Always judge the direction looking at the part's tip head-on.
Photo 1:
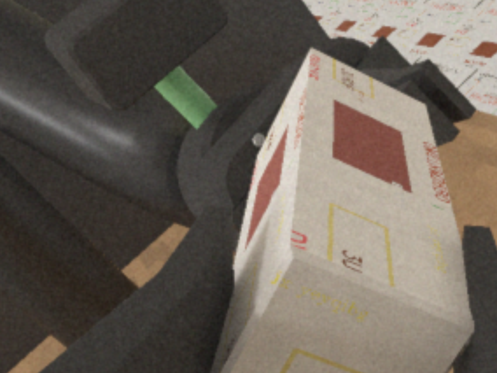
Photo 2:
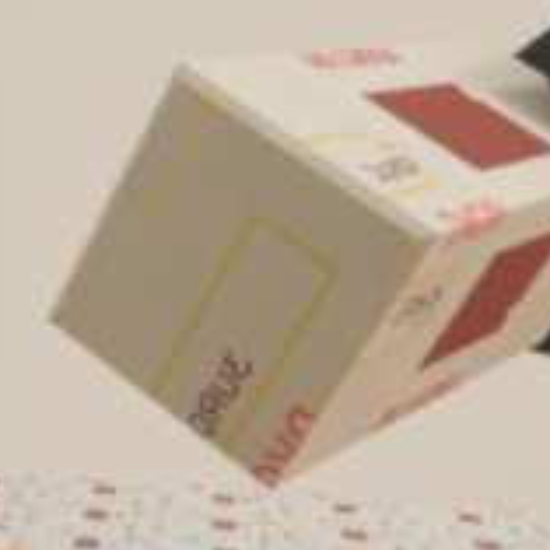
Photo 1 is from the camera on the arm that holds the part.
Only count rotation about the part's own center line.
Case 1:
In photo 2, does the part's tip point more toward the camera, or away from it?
toward

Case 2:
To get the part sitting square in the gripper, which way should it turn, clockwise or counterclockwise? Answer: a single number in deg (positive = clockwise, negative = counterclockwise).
24

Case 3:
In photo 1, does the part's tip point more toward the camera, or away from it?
away
